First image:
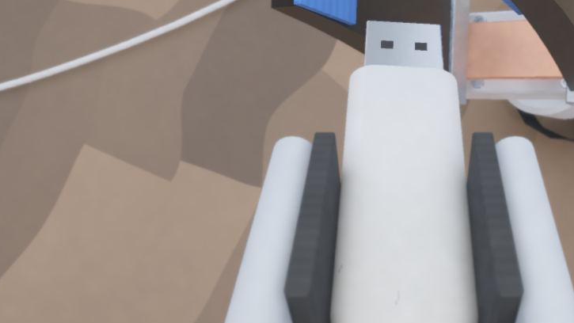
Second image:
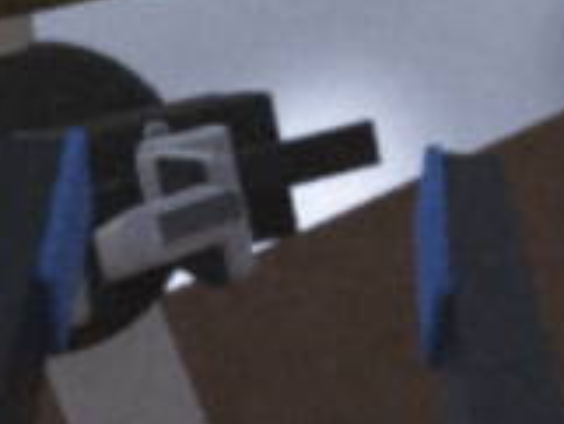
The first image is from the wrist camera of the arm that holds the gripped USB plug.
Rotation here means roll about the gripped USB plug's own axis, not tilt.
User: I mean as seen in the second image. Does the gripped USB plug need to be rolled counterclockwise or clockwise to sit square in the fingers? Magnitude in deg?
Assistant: 4.5° clockwise

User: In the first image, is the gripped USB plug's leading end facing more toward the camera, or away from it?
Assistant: away

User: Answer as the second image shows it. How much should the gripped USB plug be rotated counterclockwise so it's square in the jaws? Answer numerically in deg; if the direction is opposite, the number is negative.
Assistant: -4.5
